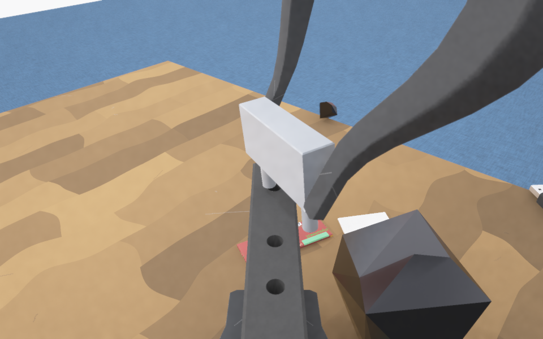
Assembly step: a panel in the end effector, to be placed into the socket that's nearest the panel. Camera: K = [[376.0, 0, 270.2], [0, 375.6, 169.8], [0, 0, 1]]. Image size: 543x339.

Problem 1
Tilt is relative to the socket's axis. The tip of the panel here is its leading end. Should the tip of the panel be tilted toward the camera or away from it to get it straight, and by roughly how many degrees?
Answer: Away from the camera, 2°

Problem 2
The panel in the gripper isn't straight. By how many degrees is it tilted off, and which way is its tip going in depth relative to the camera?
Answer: 2°, tip toward the camera

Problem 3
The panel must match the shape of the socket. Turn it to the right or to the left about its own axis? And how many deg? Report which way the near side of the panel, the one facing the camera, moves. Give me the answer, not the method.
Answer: Left, 28 deg

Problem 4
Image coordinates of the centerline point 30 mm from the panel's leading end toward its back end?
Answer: (282, 139)

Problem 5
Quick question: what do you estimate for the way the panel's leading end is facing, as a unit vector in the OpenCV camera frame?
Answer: [0.09, 0.83, 0.54]

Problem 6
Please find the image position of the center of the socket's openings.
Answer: (274, 211)

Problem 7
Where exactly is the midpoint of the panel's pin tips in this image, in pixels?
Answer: (288, 205)

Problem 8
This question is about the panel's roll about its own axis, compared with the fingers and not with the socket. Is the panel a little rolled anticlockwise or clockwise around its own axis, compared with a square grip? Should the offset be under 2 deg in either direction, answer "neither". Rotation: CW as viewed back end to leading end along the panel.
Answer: Anticlockwise

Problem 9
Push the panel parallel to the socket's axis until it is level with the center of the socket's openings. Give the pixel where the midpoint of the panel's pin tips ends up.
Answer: (288, 210)

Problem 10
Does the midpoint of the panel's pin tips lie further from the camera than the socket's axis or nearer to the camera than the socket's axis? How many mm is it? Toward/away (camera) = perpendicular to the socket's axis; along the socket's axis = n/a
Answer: Further, 0.7 mm

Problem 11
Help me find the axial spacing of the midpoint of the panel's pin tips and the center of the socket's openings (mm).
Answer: 3.0 mm

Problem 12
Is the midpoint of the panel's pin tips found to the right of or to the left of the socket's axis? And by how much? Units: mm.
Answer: Right, 5.4 mm

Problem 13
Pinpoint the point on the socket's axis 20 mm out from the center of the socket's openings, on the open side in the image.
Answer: (274, 170)
